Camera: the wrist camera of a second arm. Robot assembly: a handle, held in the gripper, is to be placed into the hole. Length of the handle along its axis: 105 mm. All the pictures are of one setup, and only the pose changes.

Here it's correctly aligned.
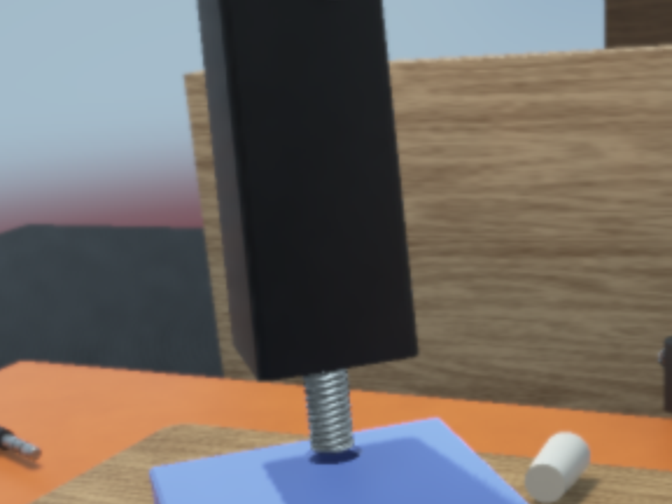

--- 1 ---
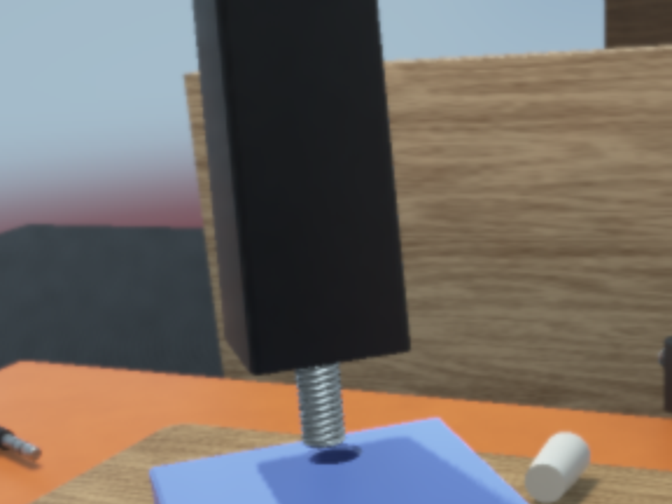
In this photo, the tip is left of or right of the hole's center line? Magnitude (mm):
1.7 mm left

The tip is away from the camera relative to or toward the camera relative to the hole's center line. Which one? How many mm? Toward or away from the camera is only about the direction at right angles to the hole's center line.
1.1 mm away

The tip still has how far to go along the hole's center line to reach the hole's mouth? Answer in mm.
2.7 mm
